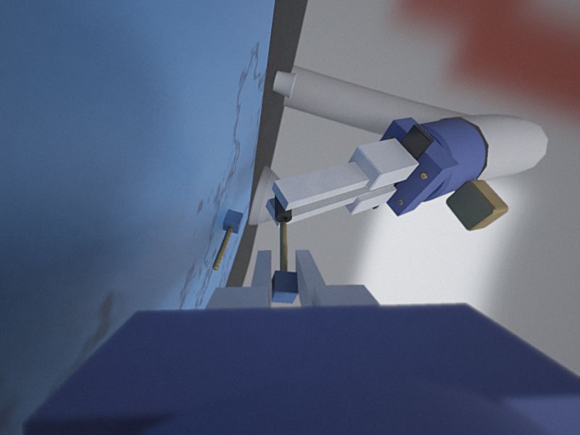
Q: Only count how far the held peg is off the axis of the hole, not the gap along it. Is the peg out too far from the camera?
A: Yes

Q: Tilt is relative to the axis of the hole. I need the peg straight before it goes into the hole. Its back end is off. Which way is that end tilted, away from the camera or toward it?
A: Toward the camera.

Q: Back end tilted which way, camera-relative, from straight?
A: Toward the camera.
